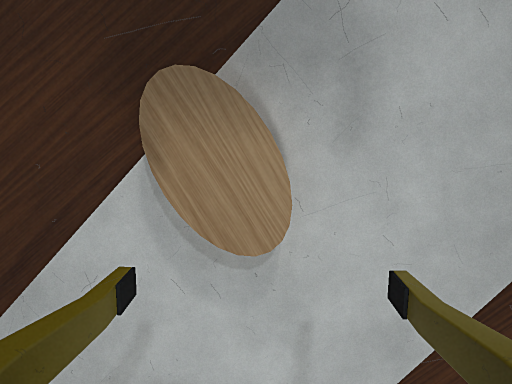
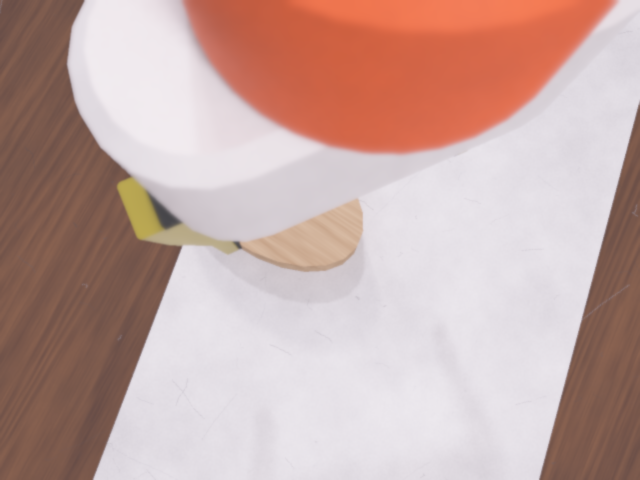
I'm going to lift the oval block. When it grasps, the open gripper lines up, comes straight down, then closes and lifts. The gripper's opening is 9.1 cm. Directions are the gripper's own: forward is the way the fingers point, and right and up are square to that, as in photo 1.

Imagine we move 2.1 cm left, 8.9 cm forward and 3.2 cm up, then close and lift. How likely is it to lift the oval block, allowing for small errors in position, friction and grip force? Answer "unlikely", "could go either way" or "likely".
likely

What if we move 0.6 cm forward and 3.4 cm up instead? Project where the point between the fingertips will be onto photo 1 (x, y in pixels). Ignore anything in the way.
(262, 186)

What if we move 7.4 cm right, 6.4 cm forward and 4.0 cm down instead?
(399, 308)
